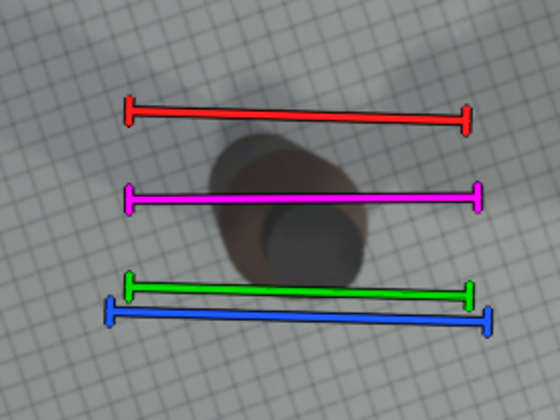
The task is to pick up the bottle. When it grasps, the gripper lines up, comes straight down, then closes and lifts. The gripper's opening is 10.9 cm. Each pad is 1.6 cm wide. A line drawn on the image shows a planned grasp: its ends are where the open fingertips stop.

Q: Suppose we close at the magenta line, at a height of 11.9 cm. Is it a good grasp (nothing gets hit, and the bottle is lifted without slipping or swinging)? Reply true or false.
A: true
